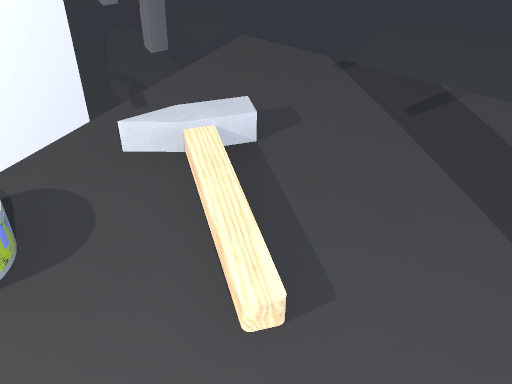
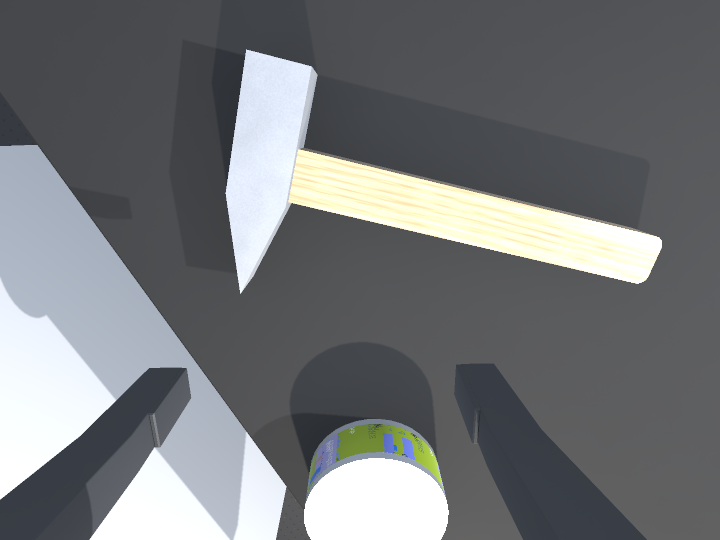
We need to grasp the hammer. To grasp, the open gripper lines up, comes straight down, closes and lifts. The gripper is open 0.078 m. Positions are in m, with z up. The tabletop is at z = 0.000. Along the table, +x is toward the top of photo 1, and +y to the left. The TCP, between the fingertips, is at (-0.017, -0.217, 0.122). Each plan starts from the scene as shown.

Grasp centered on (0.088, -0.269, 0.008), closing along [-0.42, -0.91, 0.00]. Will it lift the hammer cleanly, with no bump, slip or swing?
No

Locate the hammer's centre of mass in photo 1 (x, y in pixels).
(203, 132)

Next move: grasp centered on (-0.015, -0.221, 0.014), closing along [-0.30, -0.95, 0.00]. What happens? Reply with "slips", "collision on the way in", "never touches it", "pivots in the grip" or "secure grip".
collision on the way in
